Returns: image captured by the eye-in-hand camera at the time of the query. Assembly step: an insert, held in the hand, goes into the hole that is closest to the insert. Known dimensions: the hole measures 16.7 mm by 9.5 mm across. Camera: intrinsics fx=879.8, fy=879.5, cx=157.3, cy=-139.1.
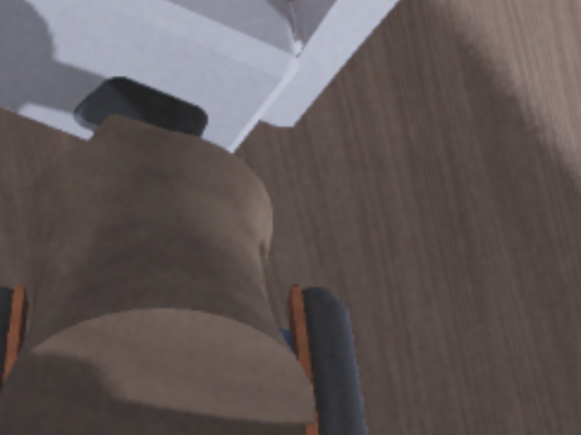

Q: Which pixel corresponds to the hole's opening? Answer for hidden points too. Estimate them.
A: [144, 118]

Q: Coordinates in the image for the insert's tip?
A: [143, 147]

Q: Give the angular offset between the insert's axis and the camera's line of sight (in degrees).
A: 41°

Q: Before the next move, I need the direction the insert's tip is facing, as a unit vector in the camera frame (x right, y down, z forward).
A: [-0.05, -0.39, 0.92]

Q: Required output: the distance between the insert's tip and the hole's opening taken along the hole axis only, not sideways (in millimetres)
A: 8.0 mm

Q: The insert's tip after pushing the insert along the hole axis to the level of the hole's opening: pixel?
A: [144, 101]

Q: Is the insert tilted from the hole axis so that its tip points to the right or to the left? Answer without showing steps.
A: left

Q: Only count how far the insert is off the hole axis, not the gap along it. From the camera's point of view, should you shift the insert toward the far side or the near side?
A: The far side

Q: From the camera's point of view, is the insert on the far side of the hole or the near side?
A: The near side

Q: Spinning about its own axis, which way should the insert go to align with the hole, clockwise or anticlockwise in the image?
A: It should go clockwise.

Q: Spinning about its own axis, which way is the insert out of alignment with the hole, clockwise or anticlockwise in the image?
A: It's out anticlockwise.

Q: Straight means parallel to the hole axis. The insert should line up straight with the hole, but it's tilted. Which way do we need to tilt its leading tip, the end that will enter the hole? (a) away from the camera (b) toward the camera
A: b

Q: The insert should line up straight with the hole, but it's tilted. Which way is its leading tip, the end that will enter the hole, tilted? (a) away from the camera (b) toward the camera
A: a
